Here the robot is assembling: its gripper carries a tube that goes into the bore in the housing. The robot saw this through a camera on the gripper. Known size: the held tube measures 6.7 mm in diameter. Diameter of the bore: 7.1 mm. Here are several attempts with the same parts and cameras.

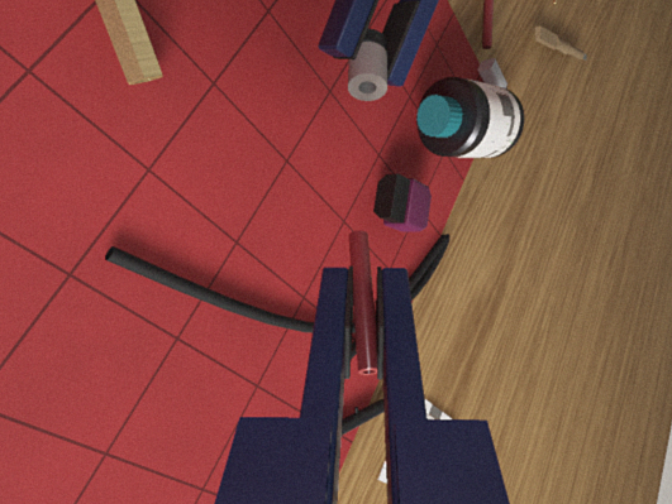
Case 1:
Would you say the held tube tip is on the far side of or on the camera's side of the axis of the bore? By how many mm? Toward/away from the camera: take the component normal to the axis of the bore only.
Camera's side, 2 mm
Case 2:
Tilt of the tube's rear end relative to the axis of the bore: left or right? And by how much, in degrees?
Right, 5 degrees
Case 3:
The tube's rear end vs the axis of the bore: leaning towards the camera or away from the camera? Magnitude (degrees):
Towards, 6 degrees
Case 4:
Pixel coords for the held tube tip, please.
(358, 235)
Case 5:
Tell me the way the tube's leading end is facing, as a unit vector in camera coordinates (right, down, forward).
[-0.07, -0.88, 0.46]

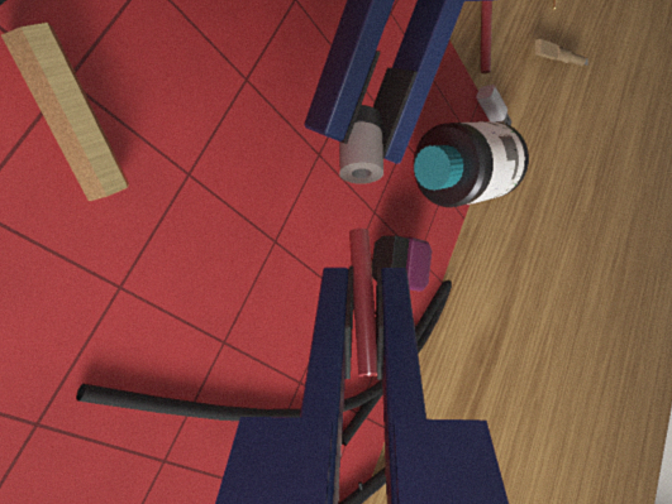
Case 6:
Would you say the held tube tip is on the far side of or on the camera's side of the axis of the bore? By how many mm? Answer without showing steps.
Camera's side, 1 mm
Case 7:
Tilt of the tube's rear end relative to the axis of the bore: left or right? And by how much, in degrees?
Right, 2 degrees
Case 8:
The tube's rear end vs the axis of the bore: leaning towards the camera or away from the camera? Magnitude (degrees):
0 degrees
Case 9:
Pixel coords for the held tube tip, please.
(358, 231)
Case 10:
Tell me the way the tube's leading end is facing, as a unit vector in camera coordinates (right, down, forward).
[-0.07, -0.94, 0.32]

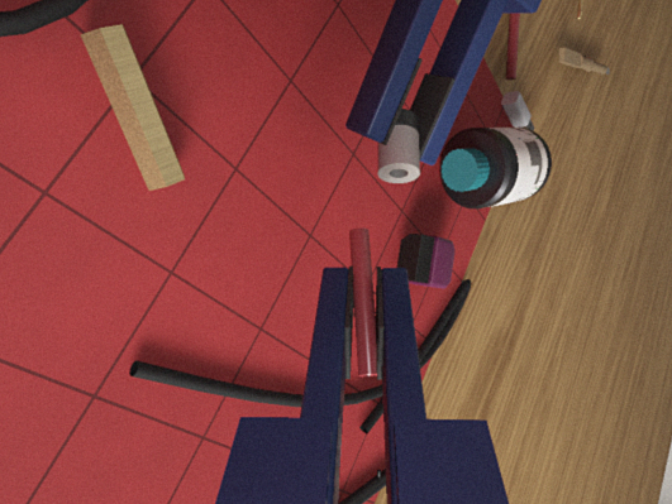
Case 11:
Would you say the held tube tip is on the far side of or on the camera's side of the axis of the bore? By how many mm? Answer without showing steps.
Camera's side, 11 mm
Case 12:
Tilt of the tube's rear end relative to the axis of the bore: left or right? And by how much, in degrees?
Right, 5 degrees
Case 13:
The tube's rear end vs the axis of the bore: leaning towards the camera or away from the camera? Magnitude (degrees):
Away, 1 degree
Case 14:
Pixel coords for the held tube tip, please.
(359, 231)
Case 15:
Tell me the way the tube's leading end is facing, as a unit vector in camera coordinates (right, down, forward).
[-0.07, -0.95, 0.30]

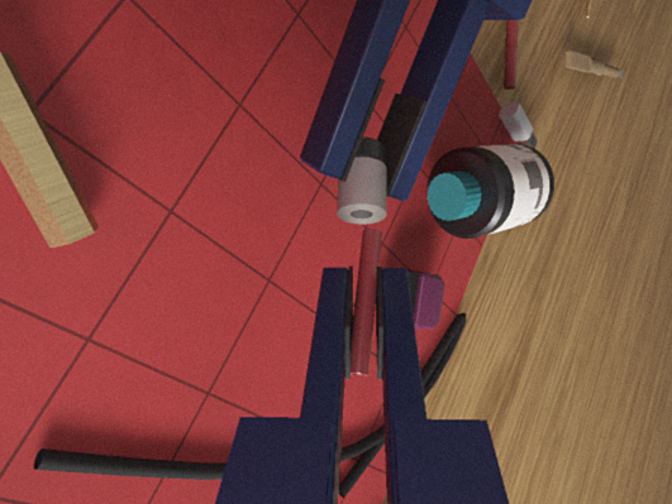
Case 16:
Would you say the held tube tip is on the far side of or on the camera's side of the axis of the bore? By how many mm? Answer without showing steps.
Far side, 12 mm
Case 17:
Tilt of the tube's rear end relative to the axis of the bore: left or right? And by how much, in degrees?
Left, 5 degrees
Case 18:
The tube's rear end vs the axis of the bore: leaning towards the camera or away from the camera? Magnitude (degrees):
0 degrees
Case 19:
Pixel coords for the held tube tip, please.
(372, 232)
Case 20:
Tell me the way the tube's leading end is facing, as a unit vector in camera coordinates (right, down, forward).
[0.10, -0.94, 0.33]

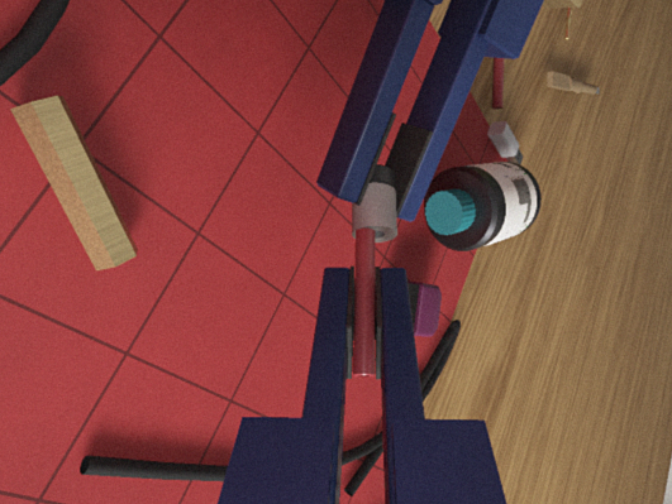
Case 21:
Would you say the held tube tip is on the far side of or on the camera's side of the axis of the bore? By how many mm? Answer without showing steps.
Camera's side, 5 mm
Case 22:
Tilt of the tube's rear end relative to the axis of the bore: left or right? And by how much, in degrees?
Left, 1 degree
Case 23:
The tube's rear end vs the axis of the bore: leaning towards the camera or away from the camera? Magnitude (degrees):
0 degrees
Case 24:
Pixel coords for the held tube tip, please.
(365, 231)
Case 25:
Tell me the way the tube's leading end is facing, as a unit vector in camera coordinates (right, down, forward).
[0.01, -0.95, 0.32]

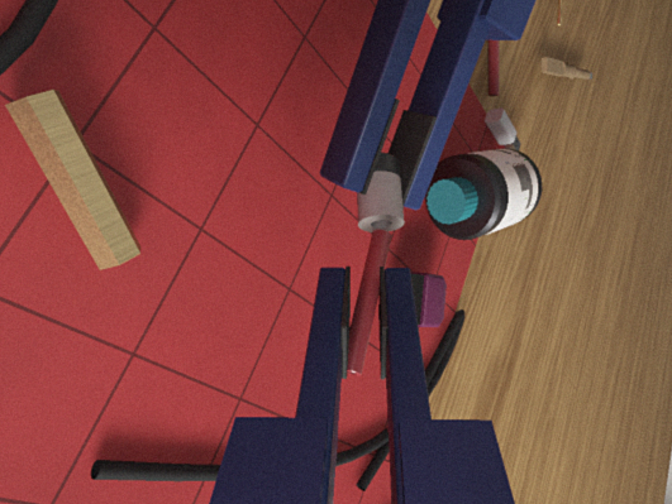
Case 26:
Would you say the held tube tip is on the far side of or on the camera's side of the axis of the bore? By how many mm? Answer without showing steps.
0 mm
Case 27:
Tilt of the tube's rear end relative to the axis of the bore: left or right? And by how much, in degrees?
Left, 15 degrees
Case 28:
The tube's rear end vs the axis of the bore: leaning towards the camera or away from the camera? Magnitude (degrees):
Towards, 3 degrees
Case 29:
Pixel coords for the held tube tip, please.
(381, 233)
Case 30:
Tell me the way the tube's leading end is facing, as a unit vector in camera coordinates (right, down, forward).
[0.21, -0.91, 0.35]
